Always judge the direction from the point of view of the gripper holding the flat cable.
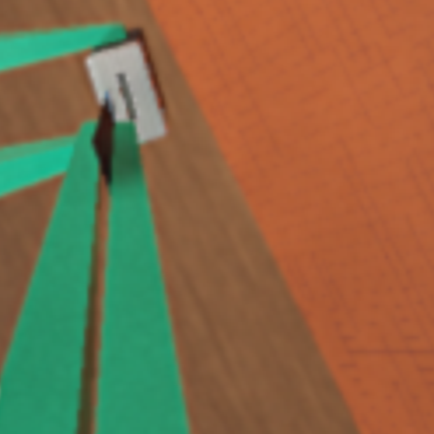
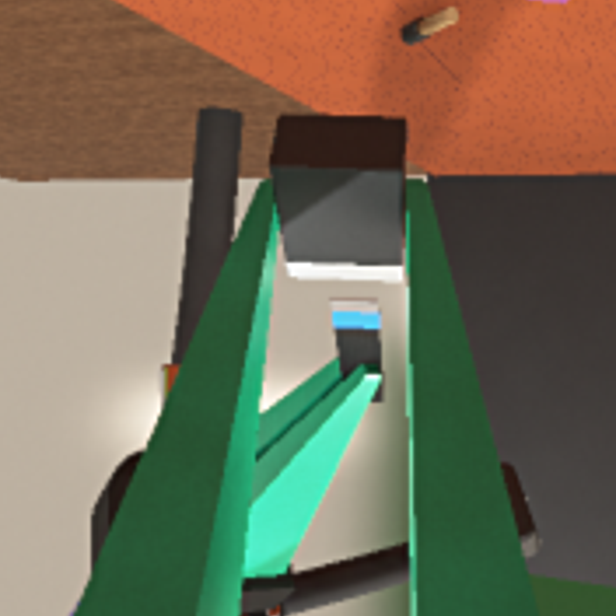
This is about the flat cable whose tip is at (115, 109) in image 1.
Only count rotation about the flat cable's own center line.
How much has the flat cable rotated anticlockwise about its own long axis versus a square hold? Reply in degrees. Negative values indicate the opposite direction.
16
